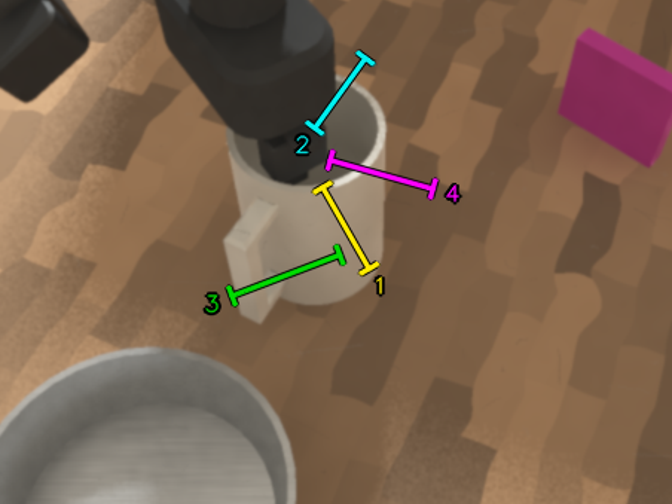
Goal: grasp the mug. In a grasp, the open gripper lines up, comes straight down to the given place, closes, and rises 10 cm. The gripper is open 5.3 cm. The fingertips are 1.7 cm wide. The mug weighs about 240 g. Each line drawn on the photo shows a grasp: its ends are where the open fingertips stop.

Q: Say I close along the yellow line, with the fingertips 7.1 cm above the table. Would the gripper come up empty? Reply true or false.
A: false
